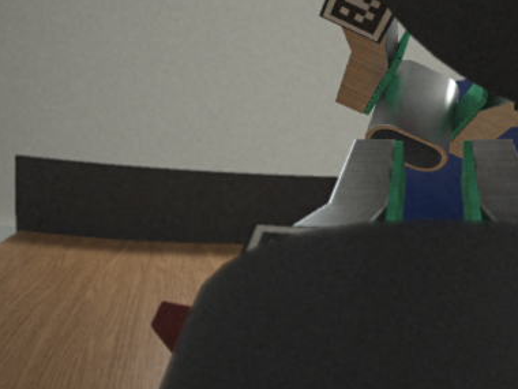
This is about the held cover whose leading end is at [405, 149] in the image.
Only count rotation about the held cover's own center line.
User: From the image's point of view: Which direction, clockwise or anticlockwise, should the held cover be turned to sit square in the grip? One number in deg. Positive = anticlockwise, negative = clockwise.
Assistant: 0

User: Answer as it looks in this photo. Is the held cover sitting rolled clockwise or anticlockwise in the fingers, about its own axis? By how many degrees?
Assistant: 0°
